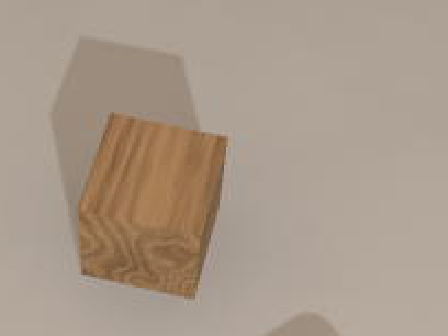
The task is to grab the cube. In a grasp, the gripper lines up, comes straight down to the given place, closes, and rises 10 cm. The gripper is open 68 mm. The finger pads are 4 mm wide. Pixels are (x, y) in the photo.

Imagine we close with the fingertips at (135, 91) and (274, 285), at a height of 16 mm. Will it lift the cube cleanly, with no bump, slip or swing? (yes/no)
no
